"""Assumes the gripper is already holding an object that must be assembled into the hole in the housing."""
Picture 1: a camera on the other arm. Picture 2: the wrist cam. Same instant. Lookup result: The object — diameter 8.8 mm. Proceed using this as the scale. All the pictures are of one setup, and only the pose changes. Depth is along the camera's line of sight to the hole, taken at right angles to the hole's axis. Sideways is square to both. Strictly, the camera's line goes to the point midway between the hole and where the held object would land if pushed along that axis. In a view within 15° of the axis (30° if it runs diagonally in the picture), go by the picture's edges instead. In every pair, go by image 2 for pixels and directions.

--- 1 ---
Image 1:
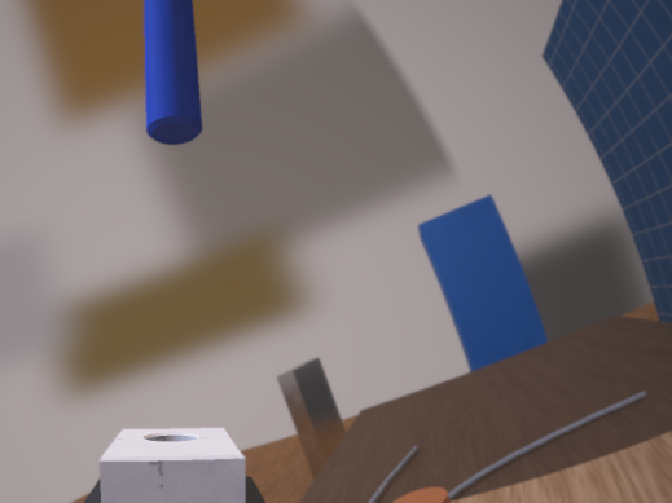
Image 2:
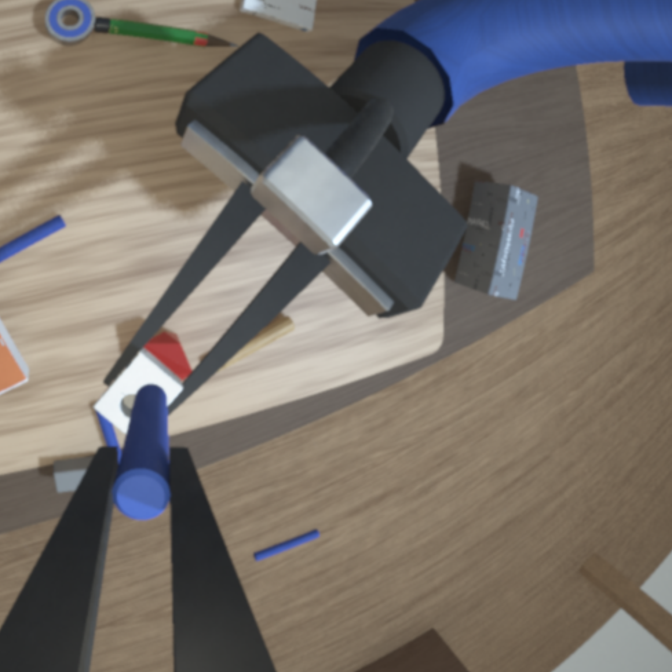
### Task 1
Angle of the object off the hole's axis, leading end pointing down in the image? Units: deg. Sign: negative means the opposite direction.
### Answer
-3.6

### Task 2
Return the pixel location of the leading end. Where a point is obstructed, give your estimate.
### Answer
(151, 398)

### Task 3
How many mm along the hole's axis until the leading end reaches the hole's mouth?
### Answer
49 mm

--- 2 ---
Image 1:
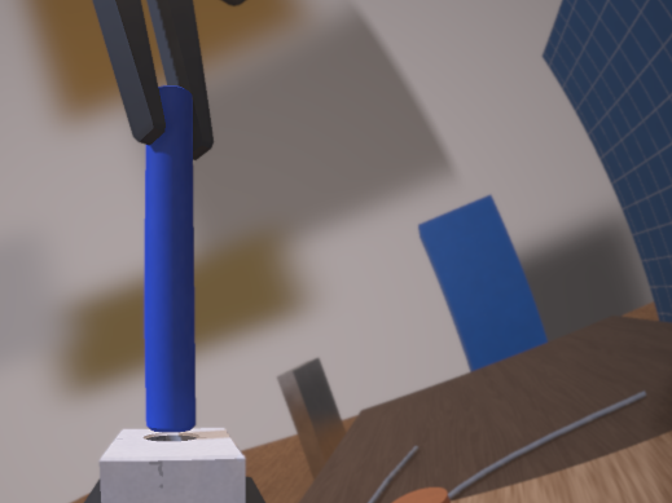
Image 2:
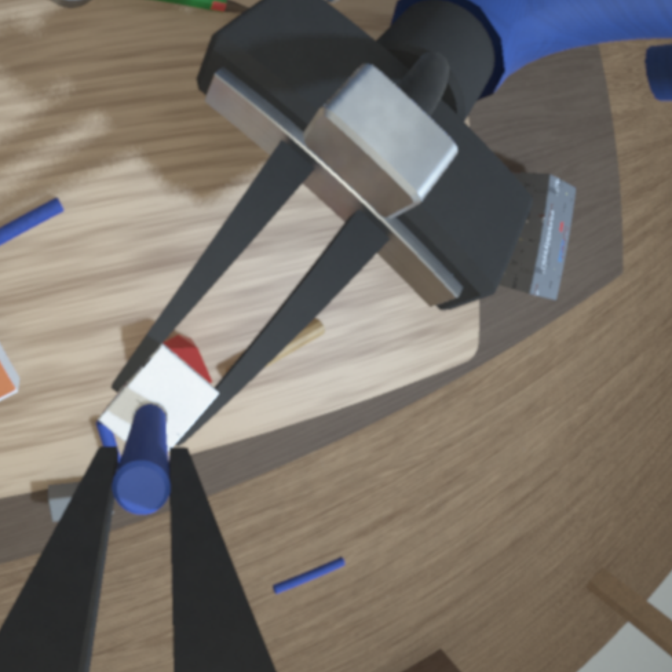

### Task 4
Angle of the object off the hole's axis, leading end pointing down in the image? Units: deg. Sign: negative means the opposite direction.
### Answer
+0.4

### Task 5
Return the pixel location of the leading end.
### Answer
(149, 418)

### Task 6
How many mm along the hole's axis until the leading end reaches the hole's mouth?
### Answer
1 mm

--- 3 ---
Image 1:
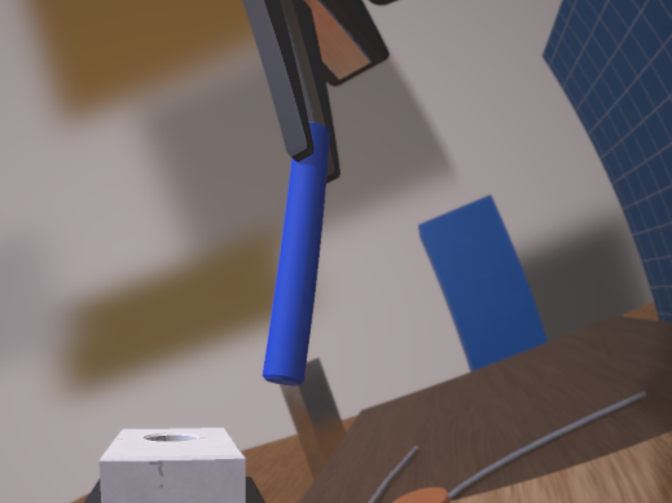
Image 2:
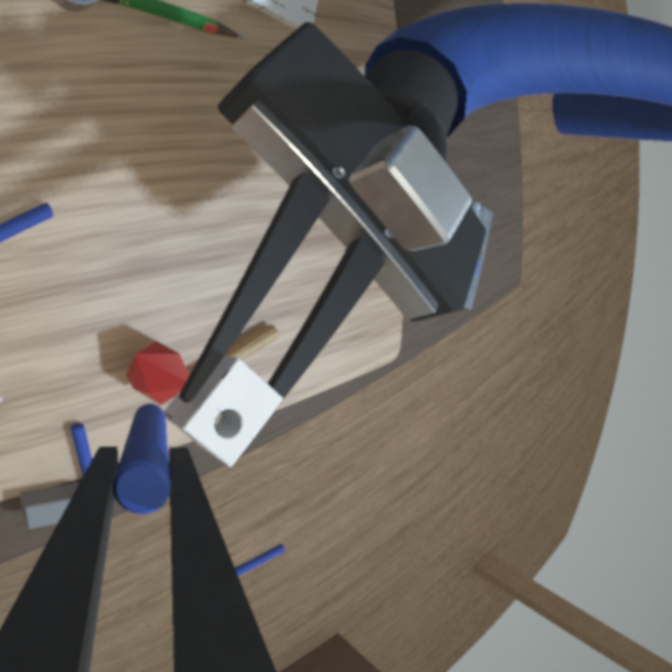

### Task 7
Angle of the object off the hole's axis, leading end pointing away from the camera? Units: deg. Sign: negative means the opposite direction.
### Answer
+12.8

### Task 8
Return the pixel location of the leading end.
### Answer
(149, 418)

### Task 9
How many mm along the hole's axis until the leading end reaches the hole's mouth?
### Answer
8 mm

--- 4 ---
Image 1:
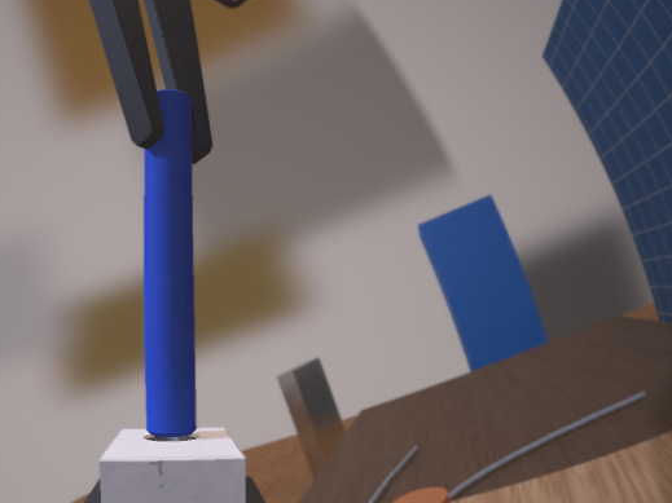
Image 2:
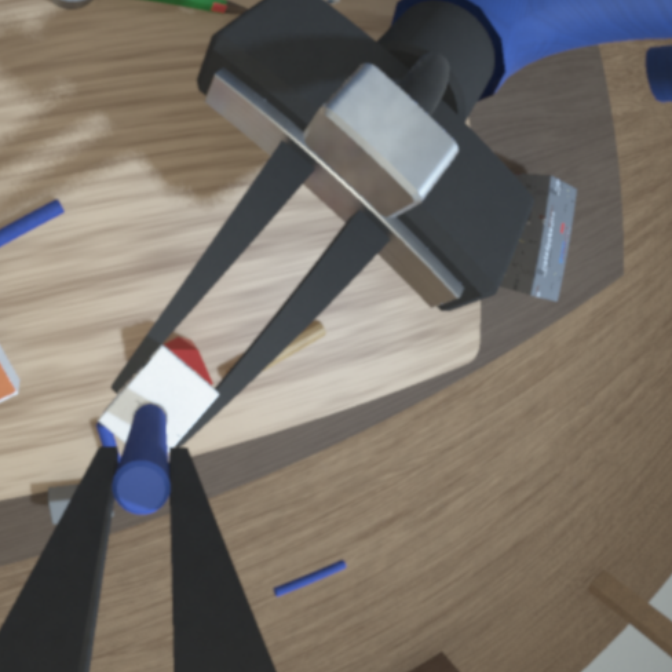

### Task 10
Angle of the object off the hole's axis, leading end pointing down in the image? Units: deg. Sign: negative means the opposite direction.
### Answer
0.0

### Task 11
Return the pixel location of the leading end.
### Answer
(149, 418)

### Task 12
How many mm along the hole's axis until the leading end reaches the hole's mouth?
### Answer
1 mm

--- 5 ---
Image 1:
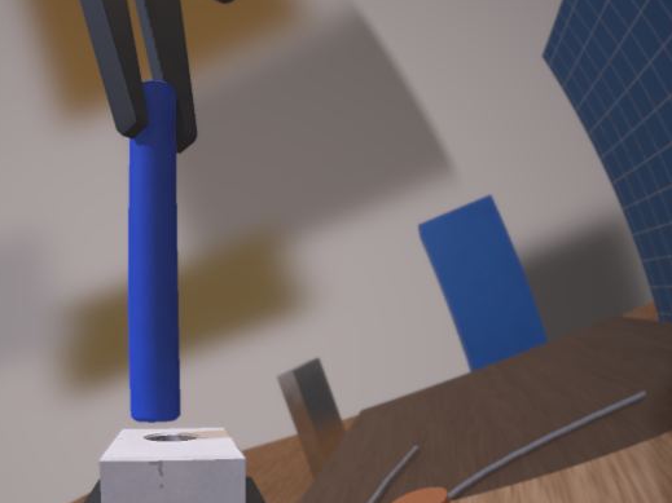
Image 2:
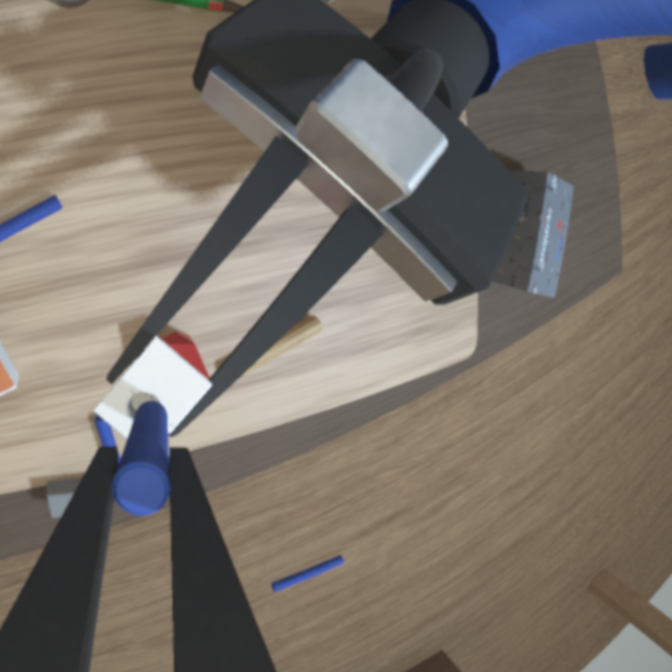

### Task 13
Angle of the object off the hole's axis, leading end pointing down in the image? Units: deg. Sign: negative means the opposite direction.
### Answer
-0.8

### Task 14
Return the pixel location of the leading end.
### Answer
(151, 415)

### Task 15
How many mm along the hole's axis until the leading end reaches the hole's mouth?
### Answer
3 mm
